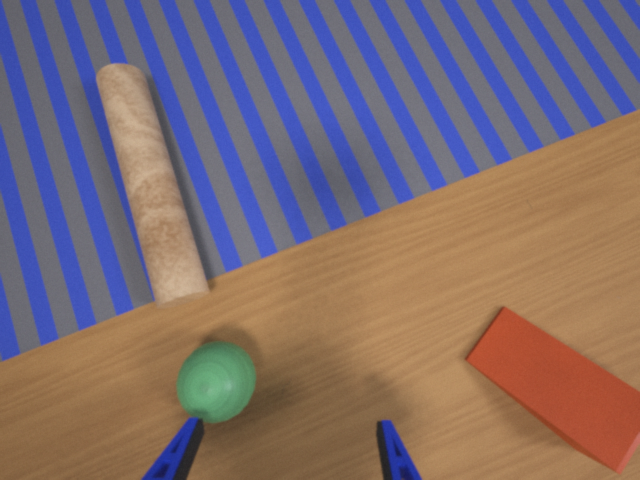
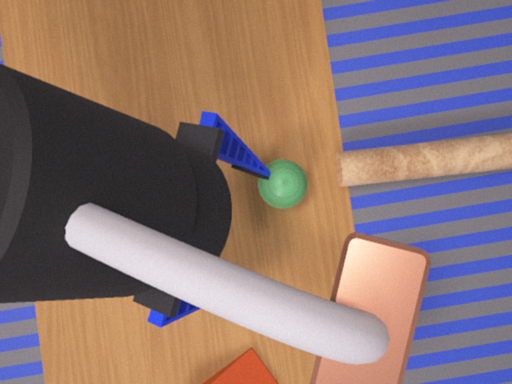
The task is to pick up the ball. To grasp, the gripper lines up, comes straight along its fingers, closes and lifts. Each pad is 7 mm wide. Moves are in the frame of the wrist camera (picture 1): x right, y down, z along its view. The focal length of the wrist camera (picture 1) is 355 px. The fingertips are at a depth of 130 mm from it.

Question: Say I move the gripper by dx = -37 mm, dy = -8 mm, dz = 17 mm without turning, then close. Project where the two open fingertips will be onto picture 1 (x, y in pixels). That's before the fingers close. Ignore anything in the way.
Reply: (127, 383) and (279, 385)

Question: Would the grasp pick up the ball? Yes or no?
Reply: Yes
